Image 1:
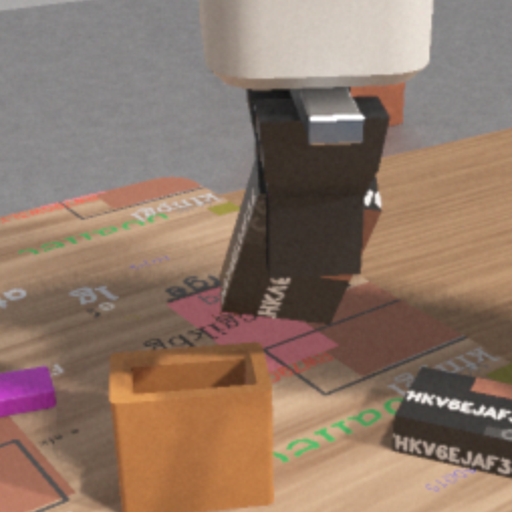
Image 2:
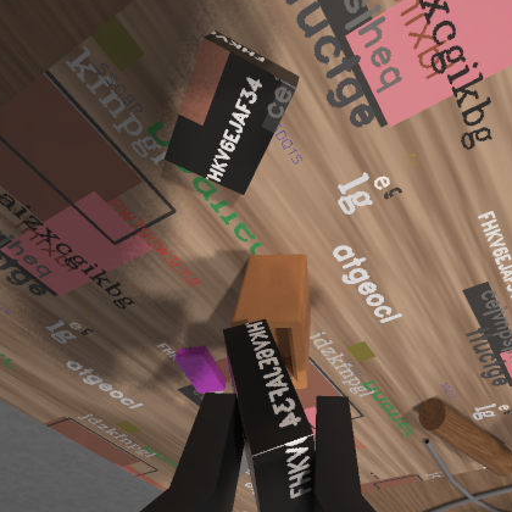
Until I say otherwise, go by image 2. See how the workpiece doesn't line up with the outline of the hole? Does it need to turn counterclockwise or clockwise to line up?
counterclockwise

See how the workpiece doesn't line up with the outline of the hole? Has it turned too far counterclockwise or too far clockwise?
clockwise

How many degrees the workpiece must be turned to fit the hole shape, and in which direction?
2° counterclockwise

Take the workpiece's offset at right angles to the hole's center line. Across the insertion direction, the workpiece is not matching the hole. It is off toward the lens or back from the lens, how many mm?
Toward the lens, 25 mm.

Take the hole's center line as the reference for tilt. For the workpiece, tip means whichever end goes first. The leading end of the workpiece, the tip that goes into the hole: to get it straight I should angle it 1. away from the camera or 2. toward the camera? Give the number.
2

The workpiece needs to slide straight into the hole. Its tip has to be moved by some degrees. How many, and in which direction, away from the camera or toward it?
17 degrees, toward the camera.

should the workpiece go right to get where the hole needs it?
yes

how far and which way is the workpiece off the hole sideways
8 mm left

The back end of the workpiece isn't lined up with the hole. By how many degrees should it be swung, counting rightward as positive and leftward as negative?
-19°
